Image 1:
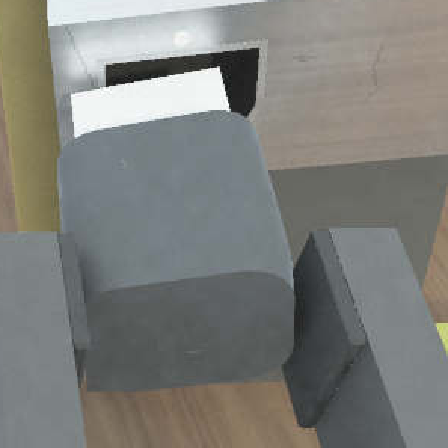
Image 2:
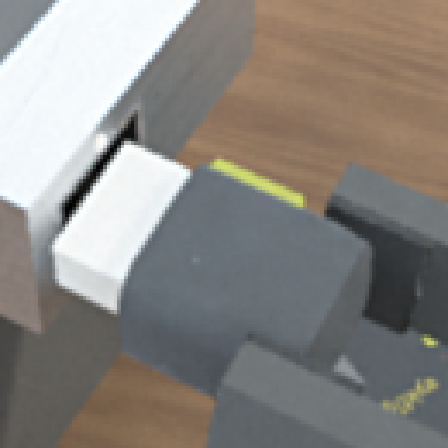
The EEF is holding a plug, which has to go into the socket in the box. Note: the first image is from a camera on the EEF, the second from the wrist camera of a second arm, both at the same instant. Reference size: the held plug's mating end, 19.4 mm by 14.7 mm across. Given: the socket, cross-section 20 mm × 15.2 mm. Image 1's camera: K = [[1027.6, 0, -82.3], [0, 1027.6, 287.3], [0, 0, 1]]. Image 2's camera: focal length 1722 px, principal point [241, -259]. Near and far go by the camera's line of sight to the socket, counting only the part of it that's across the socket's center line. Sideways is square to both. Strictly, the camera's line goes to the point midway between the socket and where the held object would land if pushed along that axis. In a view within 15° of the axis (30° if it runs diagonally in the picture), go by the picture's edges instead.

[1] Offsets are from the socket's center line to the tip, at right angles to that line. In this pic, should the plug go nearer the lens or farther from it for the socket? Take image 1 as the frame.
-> Nearer

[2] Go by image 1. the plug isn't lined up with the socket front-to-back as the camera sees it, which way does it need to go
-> forward, toward the camera

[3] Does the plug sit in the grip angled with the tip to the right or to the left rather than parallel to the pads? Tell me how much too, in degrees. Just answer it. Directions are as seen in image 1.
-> 4° right

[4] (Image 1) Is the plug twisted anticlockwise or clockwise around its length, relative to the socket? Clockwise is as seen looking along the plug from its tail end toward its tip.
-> anticlockwise

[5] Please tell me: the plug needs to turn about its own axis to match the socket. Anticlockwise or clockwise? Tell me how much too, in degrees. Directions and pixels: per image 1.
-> 4° clockwise

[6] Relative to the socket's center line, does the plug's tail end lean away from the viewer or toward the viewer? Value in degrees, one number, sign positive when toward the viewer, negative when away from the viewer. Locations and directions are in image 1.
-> -2

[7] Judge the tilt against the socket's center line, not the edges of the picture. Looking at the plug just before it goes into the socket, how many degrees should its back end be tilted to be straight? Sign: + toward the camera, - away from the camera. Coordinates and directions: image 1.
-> +2°

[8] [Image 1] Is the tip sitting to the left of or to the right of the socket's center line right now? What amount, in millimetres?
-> 4.6 mm left

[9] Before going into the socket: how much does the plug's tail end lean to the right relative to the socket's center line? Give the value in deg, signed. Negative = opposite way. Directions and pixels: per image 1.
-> 1

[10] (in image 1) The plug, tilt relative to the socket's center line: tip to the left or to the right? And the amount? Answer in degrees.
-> 1° left
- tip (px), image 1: [148, 121]
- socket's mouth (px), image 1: [180, 102]
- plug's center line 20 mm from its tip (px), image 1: [166, 223]
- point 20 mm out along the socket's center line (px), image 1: [198, 200]
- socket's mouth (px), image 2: [102, 189]
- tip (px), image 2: [93, 223]
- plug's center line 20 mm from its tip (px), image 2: [215, 281]
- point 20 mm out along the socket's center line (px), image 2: [222, 246]
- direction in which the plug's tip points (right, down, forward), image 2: [-0.88, -0.30, 0.36]
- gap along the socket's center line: 1.2 mm
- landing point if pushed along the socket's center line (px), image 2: [85, 219]
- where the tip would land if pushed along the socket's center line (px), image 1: [148, 116]

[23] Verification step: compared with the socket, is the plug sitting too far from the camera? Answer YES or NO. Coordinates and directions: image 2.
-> NO

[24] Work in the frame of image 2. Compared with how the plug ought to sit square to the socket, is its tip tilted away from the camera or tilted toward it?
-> Toward it
